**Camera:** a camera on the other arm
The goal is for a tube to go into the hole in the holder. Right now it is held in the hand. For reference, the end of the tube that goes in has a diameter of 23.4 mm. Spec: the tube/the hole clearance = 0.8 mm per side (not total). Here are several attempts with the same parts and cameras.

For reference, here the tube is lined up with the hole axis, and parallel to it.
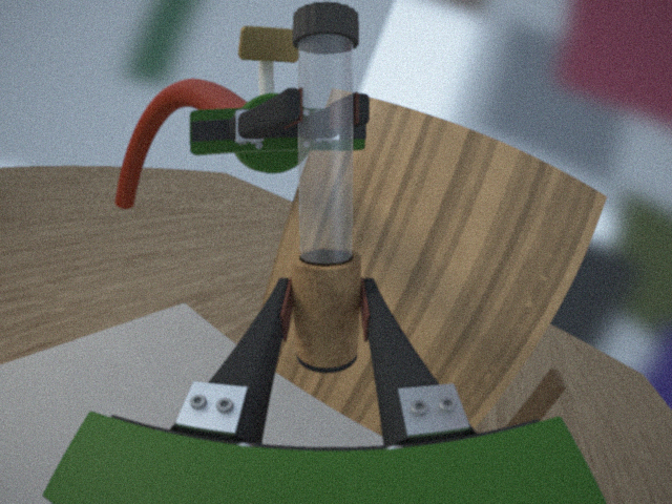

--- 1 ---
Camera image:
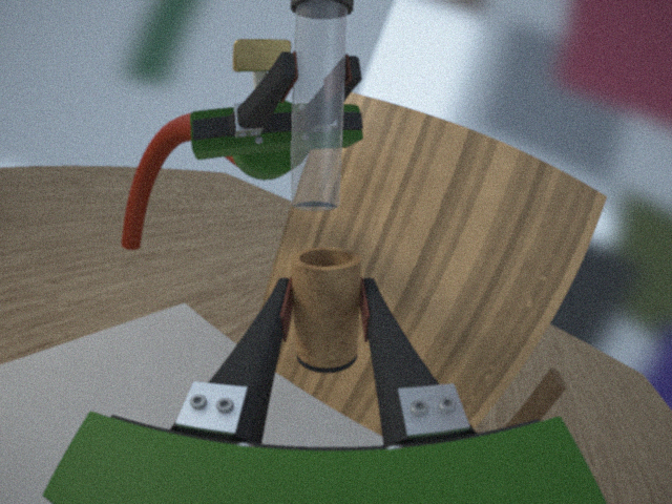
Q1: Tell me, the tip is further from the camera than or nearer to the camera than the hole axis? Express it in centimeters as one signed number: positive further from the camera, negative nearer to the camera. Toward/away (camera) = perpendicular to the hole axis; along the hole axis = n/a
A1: +1.41
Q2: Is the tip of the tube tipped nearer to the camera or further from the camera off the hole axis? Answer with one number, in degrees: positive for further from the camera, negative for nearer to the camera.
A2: +5.7

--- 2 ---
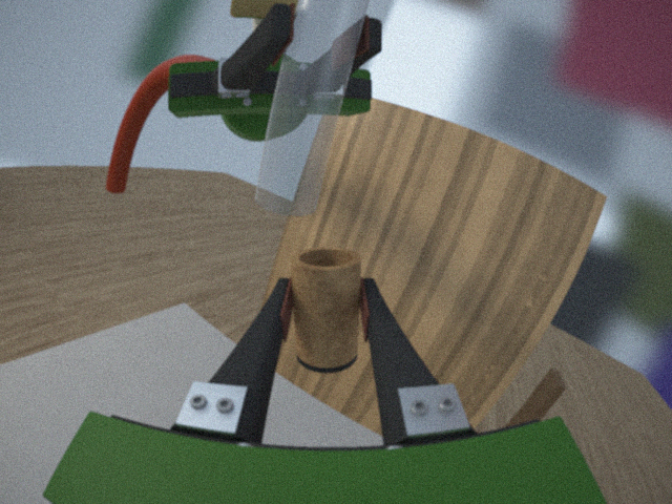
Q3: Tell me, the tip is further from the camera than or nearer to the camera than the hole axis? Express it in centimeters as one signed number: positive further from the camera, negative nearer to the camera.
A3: -1.79
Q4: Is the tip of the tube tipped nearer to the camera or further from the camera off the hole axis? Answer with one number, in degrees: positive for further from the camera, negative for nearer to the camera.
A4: +11.2

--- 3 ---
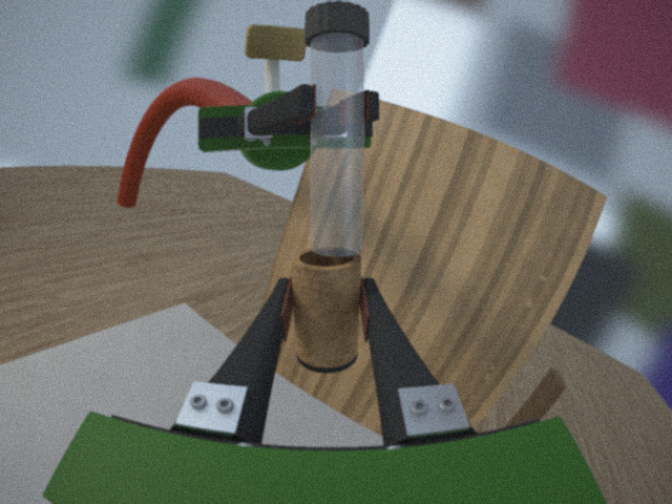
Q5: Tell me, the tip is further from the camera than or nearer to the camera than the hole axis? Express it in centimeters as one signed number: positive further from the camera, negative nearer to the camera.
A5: +0.28
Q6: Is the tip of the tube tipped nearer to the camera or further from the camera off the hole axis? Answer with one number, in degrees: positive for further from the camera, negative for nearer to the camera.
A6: -0.1
